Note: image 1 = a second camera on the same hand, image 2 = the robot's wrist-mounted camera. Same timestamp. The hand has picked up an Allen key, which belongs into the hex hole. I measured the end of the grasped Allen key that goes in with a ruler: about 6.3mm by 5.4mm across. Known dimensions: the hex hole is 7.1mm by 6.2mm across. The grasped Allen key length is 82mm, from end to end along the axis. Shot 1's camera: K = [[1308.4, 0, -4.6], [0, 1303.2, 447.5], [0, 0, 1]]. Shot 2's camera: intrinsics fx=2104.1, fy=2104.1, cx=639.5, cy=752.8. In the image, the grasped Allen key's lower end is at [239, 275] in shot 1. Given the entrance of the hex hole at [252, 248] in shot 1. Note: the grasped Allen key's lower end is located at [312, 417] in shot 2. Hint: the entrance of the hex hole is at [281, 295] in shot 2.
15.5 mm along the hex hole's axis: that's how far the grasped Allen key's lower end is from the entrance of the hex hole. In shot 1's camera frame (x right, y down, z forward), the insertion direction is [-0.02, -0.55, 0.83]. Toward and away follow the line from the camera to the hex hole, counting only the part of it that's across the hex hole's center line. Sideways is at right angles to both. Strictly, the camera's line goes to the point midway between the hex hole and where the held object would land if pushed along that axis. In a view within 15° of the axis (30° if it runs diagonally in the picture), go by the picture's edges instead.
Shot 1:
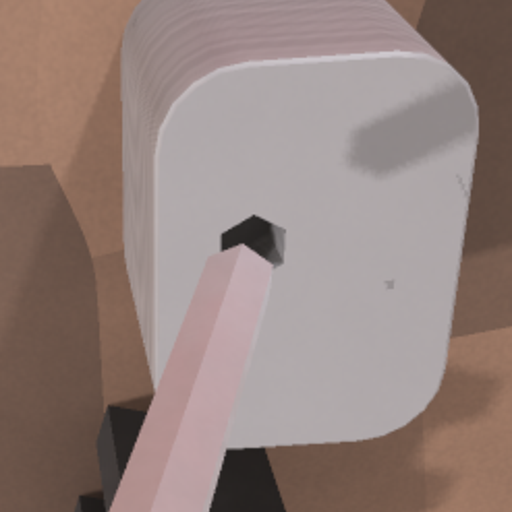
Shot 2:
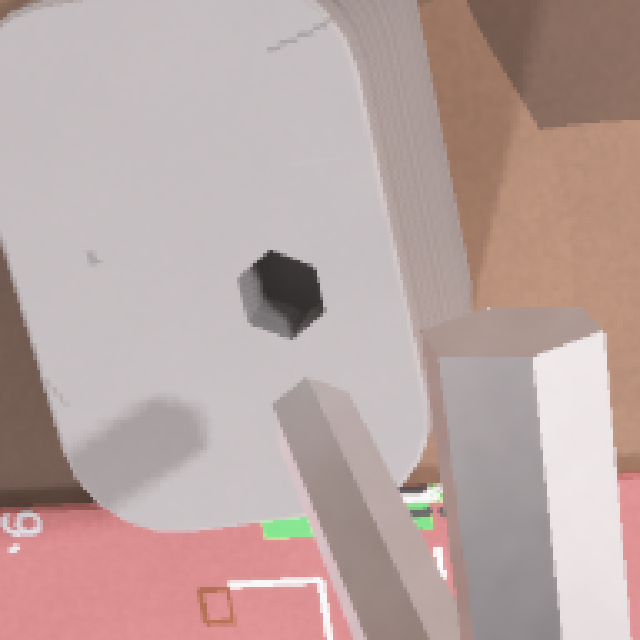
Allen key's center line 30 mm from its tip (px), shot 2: [381, 569]
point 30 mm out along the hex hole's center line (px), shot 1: [322, 412]
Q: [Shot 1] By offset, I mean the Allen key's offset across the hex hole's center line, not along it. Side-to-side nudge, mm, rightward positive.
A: 2.0 mm
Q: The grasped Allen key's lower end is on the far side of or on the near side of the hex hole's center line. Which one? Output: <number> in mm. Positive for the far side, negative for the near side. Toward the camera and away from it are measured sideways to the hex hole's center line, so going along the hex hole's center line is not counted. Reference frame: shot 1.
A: -6.1
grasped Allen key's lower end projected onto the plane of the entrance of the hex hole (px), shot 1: [211, 203]
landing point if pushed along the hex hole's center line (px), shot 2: [347, 350]
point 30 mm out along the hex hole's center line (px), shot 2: [194, 428]
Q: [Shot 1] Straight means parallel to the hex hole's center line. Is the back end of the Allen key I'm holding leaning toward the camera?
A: Yes.
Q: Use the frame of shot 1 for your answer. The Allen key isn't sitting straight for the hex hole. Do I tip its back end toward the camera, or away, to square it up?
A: Away
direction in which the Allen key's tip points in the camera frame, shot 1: [0.29, -0.53, 0.80]
